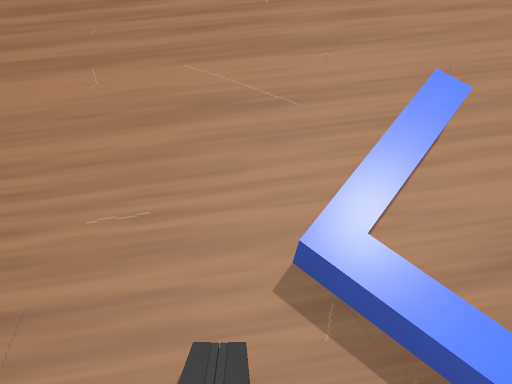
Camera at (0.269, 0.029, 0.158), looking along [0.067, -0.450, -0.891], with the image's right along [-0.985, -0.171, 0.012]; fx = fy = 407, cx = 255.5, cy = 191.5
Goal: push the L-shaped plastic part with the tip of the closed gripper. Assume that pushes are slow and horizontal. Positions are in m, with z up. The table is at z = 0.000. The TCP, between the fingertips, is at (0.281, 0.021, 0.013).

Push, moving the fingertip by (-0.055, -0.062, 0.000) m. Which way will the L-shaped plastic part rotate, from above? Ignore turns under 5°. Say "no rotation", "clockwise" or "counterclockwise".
no rotation

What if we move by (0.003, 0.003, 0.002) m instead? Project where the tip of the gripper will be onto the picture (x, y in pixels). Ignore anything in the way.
(209, 375)

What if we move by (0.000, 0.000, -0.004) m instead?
(220, 369)
